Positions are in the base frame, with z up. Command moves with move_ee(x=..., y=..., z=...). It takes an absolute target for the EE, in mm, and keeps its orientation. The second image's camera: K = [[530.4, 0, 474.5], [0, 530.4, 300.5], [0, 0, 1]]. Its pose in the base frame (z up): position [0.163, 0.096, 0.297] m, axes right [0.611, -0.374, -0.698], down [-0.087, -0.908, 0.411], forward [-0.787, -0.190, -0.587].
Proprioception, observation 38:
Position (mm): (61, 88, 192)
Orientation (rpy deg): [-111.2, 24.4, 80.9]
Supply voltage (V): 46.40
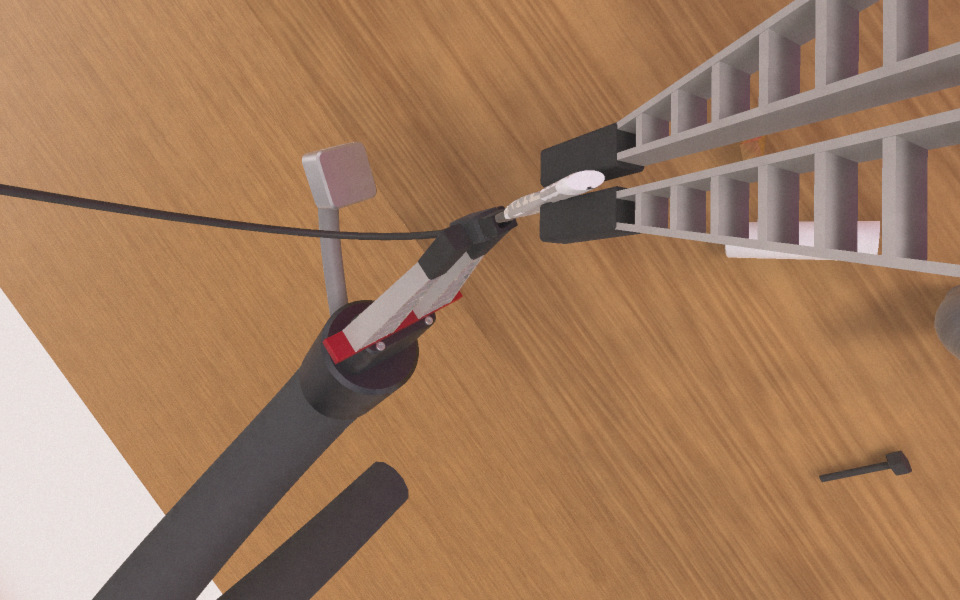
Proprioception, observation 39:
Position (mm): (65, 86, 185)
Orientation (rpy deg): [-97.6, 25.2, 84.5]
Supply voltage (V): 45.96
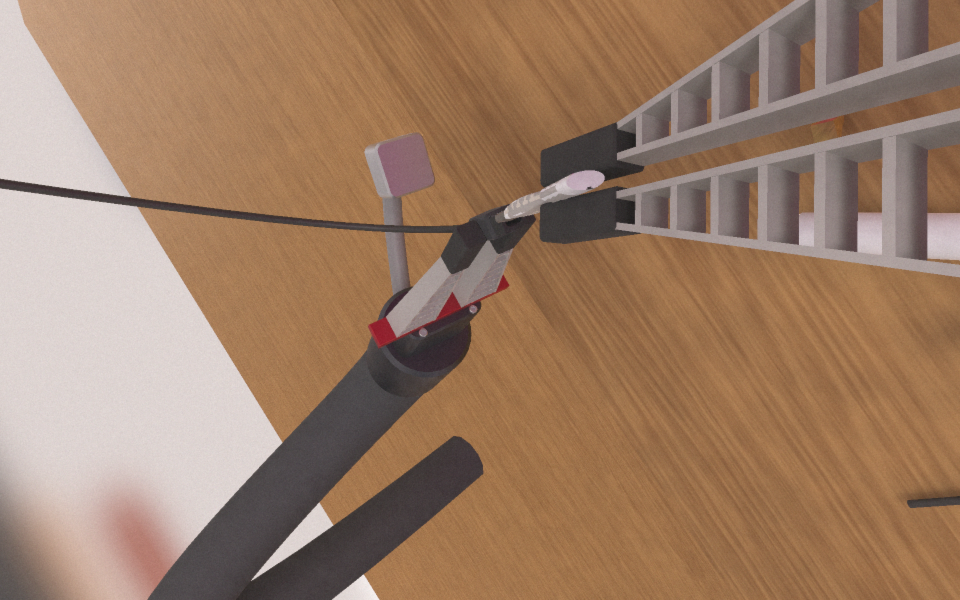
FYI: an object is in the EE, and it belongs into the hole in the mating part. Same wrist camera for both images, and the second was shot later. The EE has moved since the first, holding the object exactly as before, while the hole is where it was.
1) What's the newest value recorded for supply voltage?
45.96 V
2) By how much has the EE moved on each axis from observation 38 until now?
(4, -2, -7)
